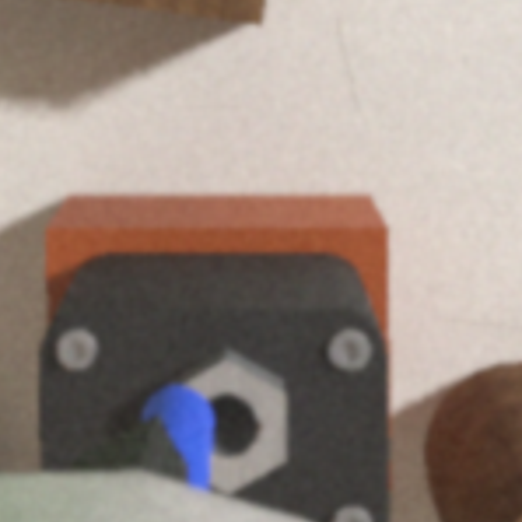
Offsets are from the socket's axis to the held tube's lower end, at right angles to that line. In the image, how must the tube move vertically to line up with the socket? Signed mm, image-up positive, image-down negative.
-9.6 mm

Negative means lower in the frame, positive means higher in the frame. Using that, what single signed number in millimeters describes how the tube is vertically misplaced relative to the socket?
+9.6 mm

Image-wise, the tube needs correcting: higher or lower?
Lower

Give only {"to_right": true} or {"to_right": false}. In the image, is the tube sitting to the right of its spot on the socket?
{"to_right": false}

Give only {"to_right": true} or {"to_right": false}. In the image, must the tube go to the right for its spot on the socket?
{"to_right": true}

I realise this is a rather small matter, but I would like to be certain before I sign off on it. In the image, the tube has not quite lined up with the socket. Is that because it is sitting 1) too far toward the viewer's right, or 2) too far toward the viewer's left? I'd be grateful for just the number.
2
